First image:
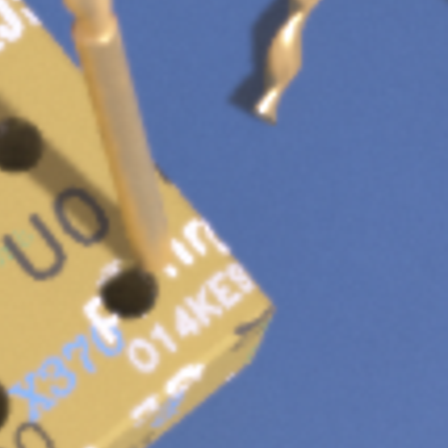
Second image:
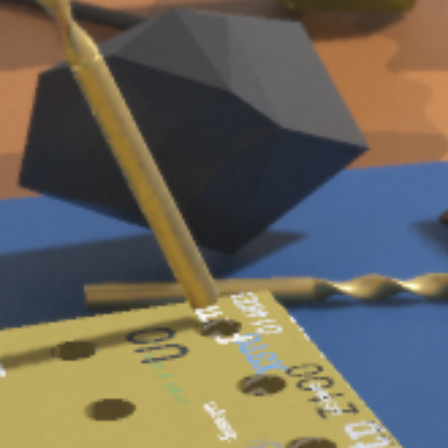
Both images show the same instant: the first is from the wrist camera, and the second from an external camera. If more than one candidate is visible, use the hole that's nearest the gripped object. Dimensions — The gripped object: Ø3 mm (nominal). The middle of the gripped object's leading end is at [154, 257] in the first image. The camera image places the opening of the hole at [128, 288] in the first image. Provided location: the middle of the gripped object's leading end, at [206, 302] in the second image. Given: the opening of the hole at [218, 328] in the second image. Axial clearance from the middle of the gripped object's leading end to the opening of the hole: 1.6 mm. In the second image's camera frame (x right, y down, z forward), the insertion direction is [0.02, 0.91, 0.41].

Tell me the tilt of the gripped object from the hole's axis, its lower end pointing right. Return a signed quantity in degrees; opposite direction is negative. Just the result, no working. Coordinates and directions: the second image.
21

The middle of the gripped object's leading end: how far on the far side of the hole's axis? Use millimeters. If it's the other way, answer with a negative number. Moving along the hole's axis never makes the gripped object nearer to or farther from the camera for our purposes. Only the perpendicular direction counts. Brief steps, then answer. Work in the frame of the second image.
The second image: lower end at [206, 302], hole at [218, 328]
The first image: lower end at [154, 257], hole at [128, 288]
Let g be the gap along the axis, d the offset away from the second image's camera, and s the offset to the right in the second image
s ≈ -1.0 mm
In the second image it looks 2.4 mm out along the axis: 0.92 g + 0.39 d = 2.4
In the first image it looks 1.4 mm across the axis (right is positive): 0.8 d + 0.6 s = 1.4
Solving: g = 1.5 mm, d = 2.5 mm
Answer: 2.5

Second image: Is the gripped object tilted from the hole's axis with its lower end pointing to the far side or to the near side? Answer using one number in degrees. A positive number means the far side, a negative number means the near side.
4

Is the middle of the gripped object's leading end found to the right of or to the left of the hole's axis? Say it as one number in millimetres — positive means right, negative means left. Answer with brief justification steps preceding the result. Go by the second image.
Lower end at [206, 302], hole at [218, 328]
Gap along the axis ≈ 1.6 mm
Pushed straight in, it lands at [207, 318]
Its miss has a component of 10.6 px left
Scale that way ≈ 10.59 px/mm
Offset = 10.6 / 10.59 = 1.0 mm
Answer: -1.0

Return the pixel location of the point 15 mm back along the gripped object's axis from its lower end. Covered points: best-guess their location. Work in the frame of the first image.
[122, 132]

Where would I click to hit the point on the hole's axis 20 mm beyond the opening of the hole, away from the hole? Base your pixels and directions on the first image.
[146, 206]

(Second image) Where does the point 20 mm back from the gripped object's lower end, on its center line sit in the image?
[115, 121]

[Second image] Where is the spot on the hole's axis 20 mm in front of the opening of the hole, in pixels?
[207, 123]

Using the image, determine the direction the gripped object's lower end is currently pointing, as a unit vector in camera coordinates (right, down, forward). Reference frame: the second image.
[0.38, 0.80, 0.47]

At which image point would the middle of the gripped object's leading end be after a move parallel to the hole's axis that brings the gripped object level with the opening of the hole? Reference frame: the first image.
[153, 263]

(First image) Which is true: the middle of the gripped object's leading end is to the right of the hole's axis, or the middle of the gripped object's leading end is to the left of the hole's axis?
Right
